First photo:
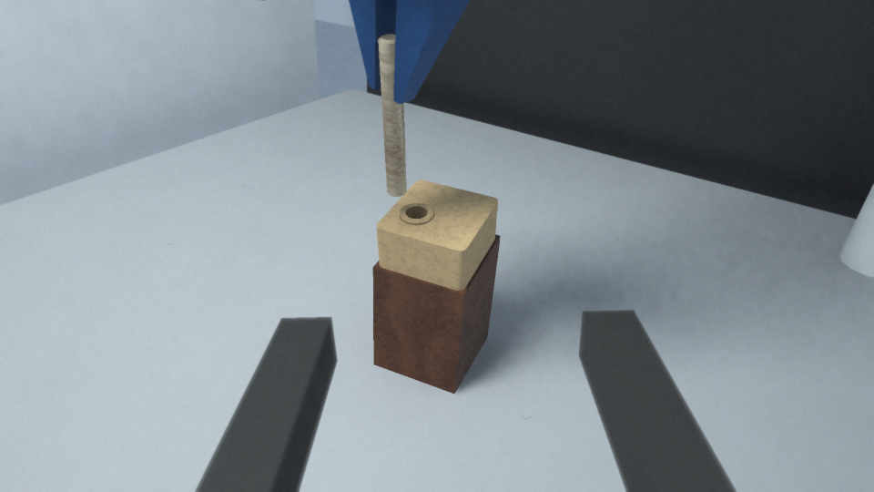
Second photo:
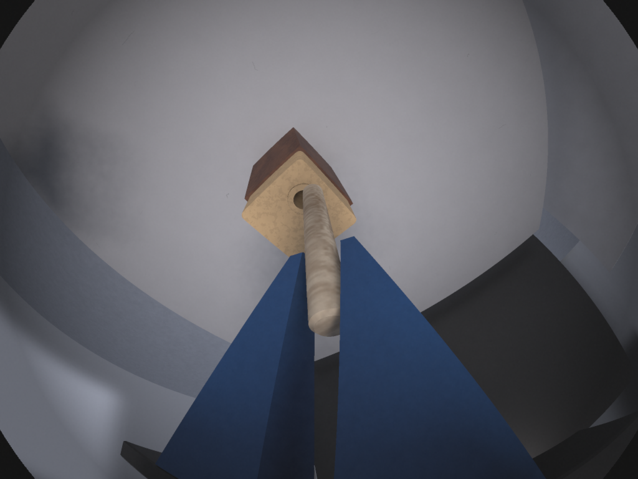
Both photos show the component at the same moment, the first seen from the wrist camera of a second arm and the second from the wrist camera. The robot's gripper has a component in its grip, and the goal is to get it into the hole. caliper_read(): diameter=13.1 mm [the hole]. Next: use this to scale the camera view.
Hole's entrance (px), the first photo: (416, 212)
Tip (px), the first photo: (396, 192)
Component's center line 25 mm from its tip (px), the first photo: (395, 153)
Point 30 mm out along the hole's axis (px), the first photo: (415, 167)
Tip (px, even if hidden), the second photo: (312, 192)
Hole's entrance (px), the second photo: (303, 199)
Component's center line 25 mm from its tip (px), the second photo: (315, 211)
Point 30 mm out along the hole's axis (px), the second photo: (305, 222)
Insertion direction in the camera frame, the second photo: [-0.08, -0.53, 0.84]
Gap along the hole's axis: 13 mm
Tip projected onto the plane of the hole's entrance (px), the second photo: (311, 184)
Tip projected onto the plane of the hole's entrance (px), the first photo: (397, 212)

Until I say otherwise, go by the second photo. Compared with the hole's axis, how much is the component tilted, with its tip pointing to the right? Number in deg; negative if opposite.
0

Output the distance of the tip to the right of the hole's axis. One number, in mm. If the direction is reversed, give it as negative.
6

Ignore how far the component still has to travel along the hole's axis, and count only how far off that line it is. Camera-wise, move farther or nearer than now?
Farther

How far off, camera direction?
9 mm too close to the camera.
